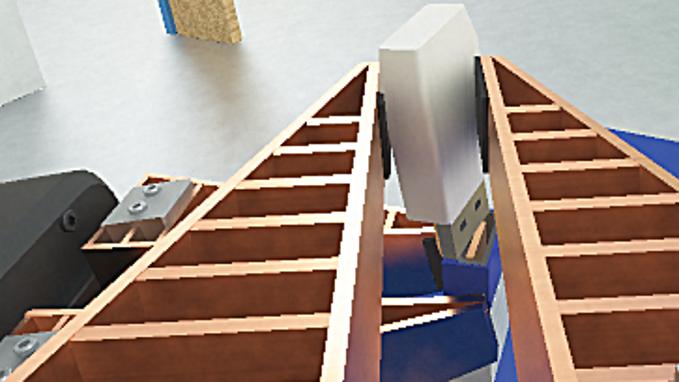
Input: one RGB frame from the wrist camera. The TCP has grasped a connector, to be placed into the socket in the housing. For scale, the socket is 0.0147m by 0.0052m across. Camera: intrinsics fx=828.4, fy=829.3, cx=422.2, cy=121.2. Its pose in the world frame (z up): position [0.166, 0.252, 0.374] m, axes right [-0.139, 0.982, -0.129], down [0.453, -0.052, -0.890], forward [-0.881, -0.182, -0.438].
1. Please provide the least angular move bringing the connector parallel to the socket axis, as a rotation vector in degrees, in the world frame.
[-7, 0, 0]
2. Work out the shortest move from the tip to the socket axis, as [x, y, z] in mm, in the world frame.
[-11.6, 1.2, 0.3]
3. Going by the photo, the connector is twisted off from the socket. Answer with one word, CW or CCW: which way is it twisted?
CW
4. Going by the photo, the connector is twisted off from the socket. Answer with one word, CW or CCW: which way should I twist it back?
CCW
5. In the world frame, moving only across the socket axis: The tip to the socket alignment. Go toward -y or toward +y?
+y
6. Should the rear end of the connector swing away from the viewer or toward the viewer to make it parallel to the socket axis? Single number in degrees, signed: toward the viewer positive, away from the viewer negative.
1
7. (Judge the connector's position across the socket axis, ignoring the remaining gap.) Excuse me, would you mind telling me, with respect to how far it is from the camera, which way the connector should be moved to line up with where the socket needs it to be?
Farther from the camera
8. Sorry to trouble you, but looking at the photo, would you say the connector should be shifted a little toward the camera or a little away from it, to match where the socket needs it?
away
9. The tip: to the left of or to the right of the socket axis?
left
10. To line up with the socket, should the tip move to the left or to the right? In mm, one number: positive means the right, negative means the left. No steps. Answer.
2
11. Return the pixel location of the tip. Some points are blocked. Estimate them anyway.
(462, 233)
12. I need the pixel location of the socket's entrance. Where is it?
(476, 235)
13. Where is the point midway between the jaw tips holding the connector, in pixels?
(432, 94)
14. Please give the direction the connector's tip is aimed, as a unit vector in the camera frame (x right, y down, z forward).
[0.17, 0.87, 0.46]
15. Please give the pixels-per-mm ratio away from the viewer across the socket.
3.2
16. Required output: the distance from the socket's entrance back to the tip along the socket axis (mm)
9 mm
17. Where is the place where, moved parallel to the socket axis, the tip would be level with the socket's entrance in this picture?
(464, 275)
